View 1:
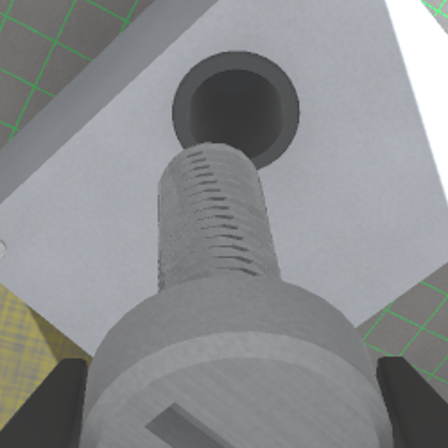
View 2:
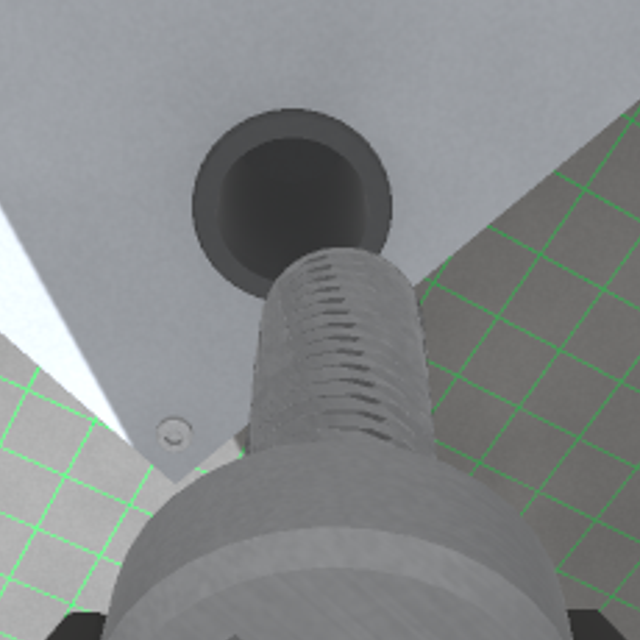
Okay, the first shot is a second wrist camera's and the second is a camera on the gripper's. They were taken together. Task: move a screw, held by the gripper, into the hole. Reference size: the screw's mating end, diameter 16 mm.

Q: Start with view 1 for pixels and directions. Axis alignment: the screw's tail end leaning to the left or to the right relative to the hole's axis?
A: Right
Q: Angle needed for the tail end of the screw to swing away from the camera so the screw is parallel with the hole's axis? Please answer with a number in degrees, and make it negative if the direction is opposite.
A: -0.1
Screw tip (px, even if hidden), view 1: (210, 188)
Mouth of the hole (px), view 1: (236, 116)
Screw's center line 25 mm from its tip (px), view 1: (218, 273)
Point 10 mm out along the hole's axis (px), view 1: (237, 138)
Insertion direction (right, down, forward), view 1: [-0.02, -0.53, 0.85]
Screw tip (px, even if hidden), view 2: (342, 320)
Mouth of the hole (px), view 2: (292, 212)
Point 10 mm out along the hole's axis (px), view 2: (292, 245)
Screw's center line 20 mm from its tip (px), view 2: (340, 419)
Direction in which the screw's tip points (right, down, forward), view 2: [0.02, -0.53, 0.85]
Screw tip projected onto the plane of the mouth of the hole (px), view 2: (334, 211)
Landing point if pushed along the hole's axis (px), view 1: (209, 116)
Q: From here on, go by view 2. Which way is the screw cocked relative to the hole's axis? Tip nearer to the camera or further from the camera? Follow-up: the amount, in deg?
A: 0.0°
